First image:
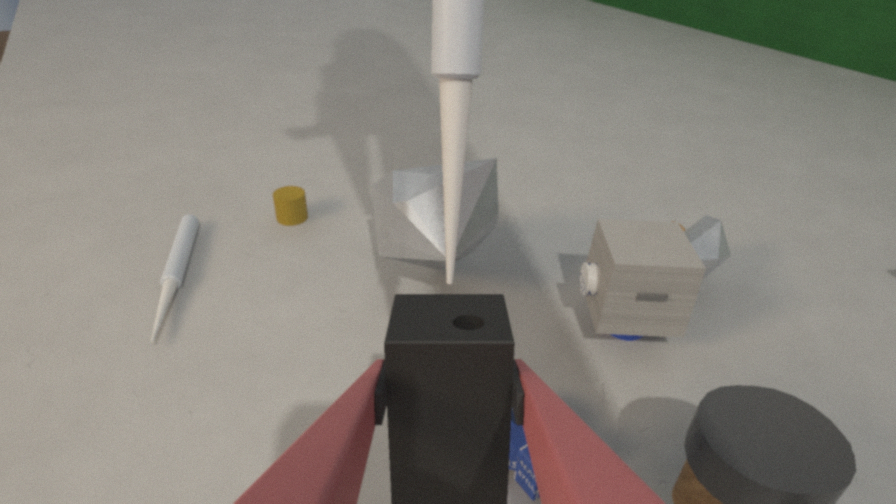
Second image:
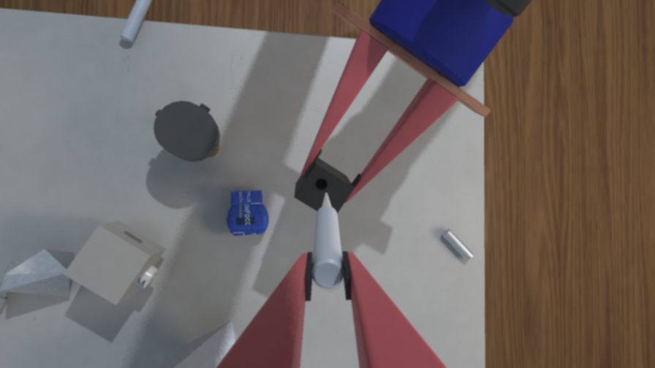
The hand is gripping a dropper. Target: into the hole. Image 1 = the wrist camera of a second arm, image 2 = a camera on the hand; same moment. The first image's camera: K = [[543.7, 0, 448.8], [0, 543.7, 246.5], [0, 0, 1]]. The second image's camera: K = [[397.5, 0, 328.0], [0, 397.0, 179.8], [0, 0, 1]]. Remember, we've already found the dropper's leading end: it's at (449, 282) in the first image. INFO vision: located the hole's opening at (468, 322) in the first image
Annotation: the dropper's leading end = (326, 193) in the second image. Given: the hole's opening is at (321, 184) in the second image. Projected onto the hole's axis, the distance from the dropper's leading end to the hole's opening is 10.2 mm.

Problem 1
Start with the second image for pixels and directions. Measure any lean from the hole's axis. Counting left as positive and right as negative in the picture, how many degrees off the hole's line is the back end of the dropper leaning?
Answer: 3°
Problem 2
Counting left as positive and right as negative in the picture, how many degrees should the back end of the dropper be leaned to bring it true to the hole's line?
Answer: -3°
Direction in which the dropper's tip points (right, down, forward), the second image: [-0.01, -0.20, 0.98]
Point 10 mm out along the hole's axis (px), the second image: (322, 187)
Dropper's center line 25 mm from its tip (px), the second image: (326, 203)
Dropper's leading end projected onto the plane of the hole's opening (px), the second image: (325, 190)
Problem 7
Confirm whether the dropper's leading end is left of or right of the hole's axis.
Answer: Right
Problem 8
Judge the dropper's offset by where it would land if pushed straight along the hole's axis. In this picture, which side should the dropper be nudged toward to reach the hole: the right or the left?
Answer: It should be nudged toward the left.
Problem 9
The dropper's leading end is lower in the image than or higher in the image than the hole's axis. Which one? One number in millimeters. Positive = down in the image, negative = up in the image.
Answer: +4.6
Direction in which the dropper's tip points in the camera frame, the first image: [-0.03, 0.96, 0.29]
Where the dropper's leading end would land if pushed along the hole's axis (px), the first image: (449, 318)
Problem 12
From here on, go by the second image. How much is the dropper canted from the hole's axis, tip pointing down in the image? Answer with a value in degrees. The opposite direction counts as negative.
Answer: -1
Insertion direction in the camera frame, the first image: [0.00, 0.94, 0.34]
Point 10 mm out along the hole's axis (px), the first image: (468, 287)
